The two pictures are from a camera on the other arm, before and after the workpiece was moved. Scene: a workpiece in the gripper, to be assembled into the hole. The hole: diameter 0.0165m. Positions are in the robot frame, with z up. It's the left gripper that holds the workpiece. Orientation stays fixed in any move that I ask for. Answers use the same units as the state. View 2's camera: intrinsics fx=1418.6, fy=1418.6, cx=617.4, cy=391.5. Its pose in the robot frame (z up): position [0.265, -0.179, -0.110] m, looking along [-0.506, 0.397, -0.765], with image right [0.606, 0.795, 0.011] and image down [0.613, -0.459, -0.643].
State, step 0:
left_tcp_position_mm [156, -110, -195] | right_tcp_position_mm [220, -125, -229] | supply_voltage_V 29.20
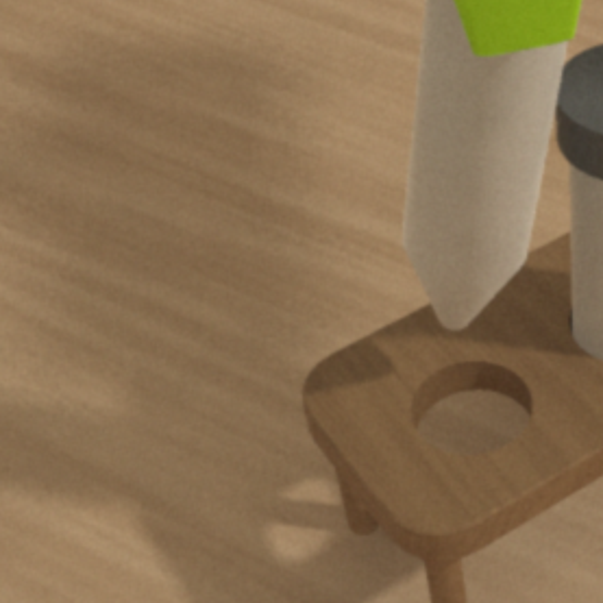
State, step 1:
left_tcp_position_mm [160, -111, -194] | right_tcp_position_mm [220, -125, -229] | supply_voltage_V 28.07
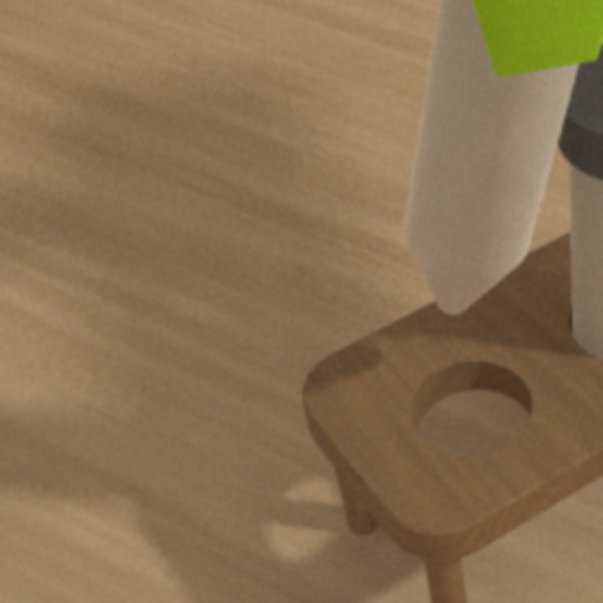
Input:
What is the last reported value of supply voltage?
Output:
28.07 V

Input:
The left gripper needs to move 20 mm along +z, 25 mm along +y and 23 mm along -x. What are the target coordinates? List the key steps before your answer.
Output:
Now at [160, -111, -194]
Move by [-23, 25, 20]
x: 160 - 23 = 137
y: -111 + 25 = -86
z: -194 + 20 = -174
So: [137, -86, -174]
